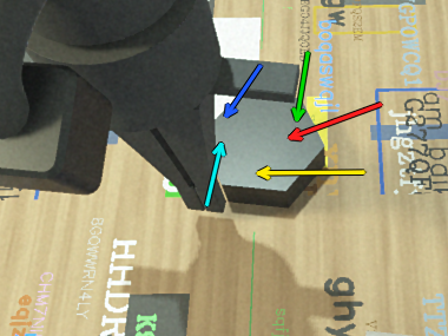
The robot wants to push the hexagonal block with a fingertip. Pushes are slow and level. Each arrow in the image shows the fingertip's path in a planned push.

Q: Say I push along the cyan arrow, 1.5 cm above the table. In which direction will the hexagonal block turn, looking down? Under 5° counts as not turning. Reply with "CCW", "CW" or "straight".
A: CW

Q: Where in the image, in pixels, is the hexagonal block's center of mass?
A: (264, 149)

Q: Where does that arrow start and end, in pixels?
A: From (206, 204) to (221, 144)
